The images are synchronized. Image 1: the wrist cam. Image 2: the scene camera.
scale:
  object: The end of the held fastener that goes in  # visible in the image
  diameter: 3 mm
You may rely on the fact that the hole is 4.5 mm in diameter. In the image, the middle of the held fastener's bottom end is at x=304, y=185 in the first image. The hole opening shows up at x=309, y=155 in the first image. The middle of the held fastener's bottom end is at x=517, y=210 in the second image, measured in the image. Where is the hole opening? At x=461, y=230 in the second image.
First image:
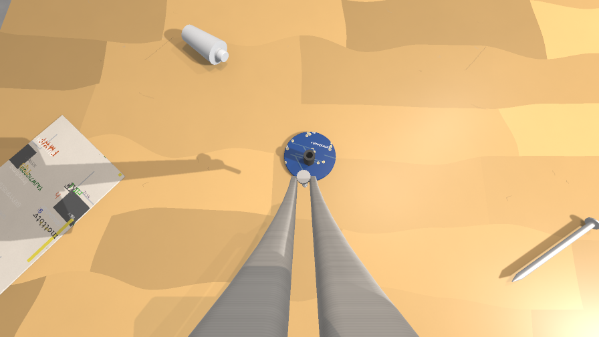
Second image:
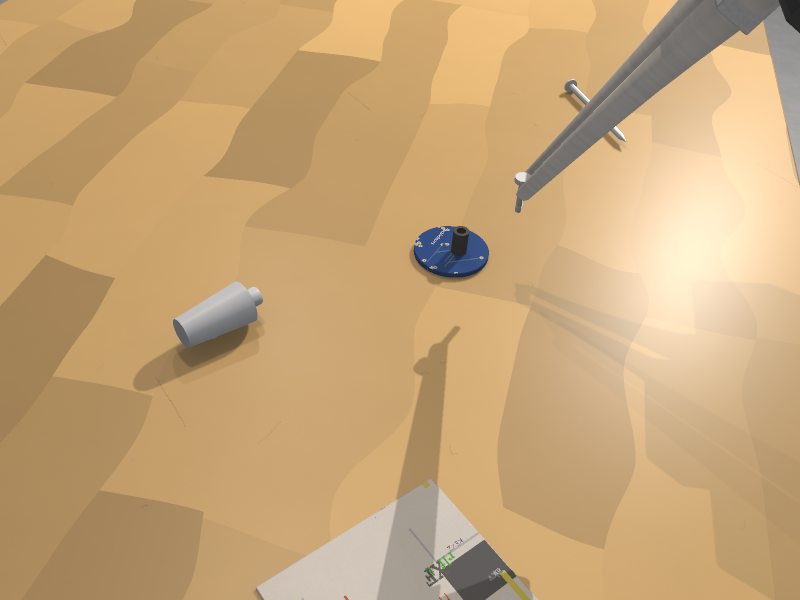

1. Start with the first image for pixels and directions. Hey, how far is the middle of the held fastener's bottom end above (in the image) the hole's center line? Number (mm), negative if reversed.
-24.0
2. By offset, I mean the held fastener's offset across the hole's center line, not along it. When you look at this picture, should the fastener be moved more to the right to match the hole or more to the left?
right
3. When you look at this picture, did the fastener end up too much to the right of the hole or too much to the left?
left
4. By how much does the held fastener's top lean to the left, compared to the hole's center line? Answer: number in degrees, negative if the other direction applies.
2
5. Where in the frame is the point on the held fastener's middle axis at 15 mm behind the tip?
x=303, y=178
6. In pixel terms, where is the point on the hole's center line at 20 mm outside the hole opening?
x=310, y=144
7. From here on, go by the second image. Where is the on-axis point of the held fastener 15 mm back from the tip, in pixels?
x=522, y=183
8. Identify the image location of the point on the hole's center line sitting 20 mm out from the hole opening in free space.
x=466, y=195
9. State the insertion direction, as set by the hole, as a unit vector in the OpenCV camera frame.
[-0.05, 0.73, 0.68]
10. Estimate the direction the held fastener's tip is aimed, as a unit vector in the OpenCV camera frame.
[-0.02, 0.70, 0.71]
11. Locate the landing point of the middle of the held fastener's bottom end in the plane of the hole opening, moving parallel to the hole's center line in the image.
x=511, y=243
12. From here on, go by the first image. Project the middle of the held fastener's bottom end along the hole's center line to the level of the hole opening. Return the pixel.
x=304, y=191
